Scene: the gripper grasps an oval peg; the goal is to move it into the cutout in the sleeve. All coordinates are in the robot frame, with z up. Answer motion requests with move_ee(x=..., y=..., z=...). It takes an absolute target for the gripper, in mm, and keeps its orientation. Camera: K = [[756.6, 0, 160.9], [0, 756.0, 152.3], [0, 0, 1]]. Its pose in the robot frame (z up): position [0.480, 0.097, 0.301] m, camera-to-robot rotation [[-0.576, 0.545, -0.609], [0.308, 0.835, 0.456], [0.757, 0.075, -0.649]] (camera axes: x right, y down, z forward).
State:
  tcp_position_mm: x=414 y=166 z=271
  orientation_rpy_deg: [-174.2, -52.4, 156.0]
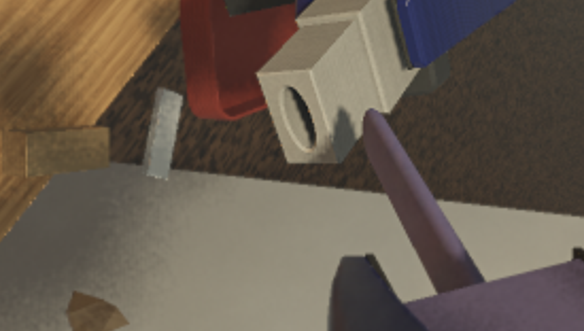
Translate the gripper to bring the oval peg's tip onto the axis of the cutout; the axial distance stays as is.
move_ee(x=415, y=164, z=254)

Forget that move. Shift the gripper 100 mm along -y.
move_ee(x=414, y=66, z=271)

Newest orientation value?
[-174.2, -52.4, 156.0]
